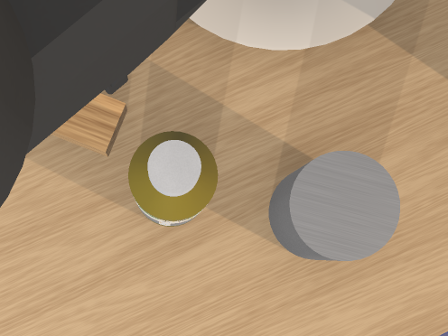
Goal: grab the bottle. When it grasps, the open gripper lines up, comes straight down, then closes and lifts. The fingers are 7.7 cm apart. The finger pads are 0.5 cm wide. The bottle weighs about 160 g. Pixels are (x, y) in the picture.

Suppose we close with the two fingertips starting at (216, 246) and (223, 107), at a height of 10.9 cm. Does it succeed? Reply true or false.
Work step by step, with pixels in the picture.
Way in: clear.
Between the pads: nothing. They close 0.9 cm to the side of it.
Answer: false
